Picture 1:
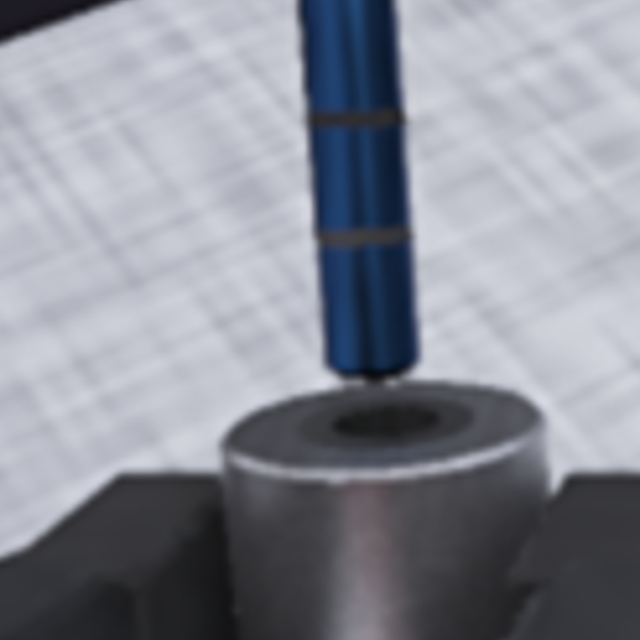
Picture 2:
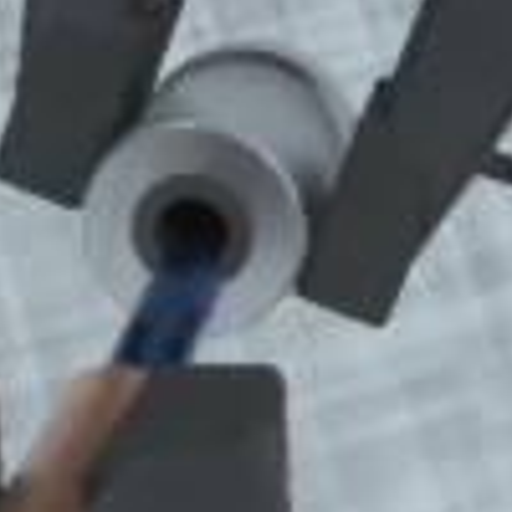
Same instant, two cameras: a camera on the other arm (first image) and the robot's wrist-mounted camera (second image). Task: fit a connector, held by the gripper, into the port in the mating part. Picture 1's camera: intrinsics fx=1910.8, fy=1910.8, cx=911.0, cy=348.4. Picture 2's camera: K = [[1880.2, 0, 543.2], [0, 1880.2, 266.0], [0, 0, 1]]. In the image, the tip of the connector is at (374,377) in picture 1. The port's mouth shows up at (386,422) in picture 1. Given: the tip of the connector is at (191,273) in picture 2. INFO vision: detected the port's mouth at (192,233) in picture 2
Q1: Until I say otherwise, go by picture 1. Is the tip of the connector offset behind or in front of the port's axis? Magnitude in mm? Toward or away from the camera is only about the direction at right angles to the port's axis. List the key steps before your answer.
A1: Picture 1: tip at (374,377), port at (386,422)
Picture 2: tip at (191,273), port at (192,233)
Let g be the gap along the axis, d the offset away from picture 1's camera, and s the offset to the right in picture 1
s ≈ -0.5 mm
In picture 1 it looks 3.1 mm out along the axis: 0.96 g + 0.29 d = 3.1
In picture 2 it looks 3.1 mm out along the axis: 0.31 g + 0.83 d + 0.45 s = 3.1
Solving: g = 2.3 mm, d = 3.2 mm
Answer: behind, 3.2 mm
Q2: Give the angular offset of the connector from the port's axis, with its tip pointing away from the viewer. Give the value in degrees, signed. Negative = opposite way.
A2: -7
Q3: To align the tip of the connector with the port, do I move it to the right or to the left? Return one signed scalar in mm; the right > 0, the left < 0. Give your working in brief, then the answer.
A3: Tip at (374,377), port at (386,422)
Gap along the axis ≈ 2.2 mm
Pushed straight in, it lands at (377,409)
Its miss has a component of 8.2 px to the left
Scale that way ≈ 15.81 px/mm
Offset = 8.2 / 15.81 = 0.5 mm
Answer: 0.5
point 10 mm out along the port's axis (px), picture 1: (375,272)
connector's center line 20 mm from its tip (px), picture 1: (352,71)
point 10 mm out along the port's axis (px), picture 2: (172,263)
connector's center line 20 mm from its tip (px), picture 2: (146,368)
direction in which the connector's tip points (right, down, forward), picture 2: [0.01, -0.38, 0.92]
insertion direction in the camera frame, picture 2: [-0.01, -0.28, 0.96]
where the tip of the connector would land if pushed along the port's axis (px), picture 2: (195,266)
